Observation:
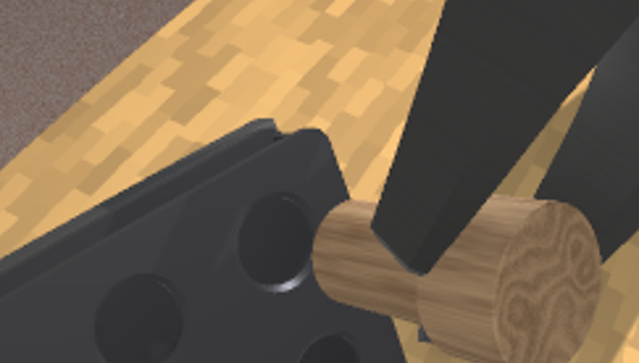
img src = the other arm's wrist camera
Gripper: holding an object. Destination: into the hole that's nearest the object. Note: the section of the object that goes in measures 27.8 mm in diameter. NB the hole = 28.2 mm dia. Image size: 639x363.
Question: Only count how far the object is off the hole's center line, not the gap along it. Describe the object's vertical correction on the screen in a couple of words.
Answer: Move it down

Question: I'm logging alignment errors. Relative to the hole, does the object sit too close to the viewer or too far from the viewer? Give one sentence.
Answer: It sits too close to the viewer.

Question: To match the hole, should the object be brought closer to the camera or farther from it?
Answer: Farther
